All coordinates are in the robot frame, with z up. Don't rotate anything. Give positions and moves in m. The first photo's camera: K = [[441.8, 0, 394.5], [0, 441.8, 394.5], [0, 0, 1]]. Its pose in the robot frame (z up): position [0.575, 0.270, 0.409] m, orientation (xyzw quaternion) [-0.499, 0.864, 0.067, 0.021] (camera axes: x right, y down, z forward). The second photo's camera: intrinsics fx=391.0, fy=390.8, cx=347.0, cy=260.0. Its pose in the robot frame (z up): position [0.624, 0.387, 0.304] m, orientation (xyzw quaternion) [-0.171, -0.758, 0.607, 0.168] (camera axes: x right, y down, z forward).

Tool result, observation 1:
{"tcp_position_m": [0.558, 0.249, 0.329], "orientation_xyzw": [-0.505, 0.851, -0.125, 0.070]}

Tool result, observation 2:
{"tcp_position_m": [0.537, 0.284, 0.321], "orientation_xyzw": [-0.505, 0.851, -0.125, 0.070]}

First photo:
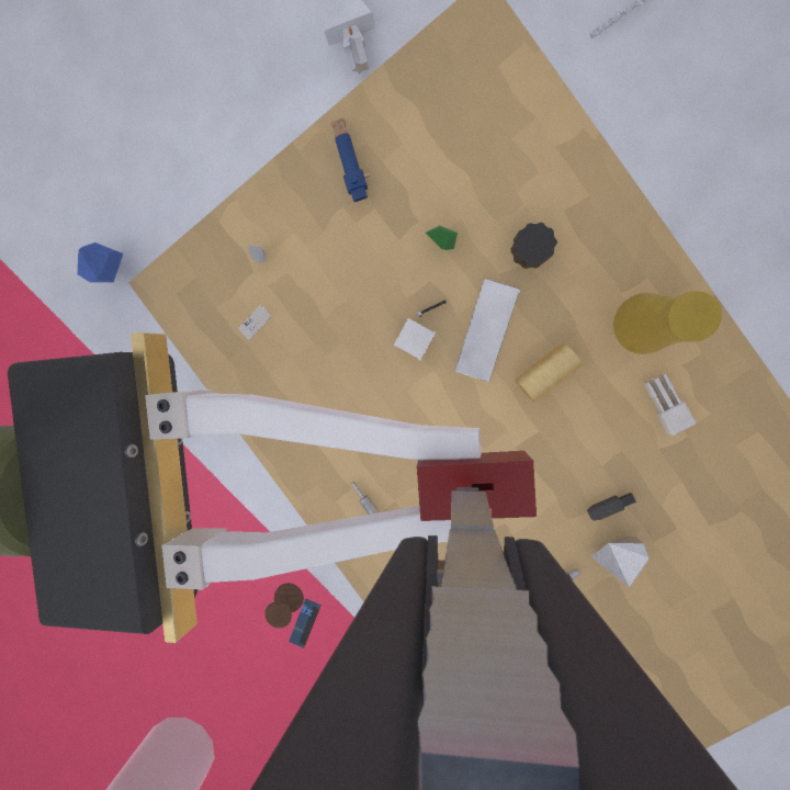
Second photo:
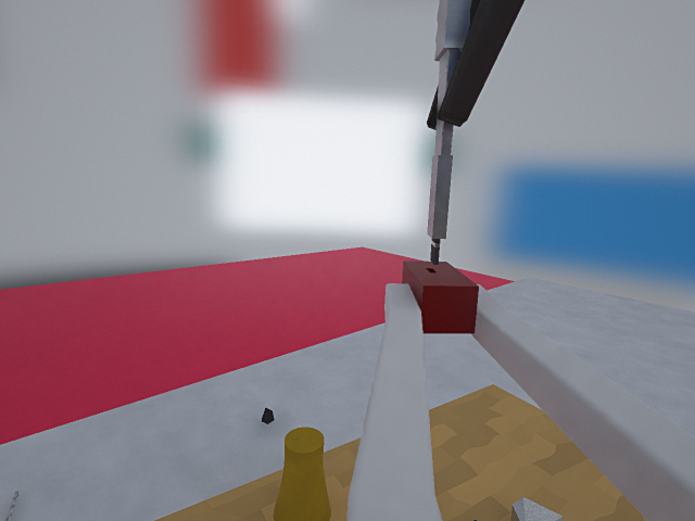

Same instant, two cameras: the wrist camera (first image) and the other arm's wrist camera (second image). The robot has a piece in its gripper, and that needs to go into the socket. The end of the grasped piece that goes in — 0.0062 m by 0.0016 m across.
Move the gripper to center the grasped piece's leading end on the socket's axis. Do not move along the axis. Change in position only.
[-0.003, -0.004, 0.000]

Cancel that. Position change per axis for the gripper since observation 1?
[-0.021, 0.035, -0.008]

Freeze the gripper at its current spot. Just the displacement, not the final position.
[0.000, 0.000, 0.000]
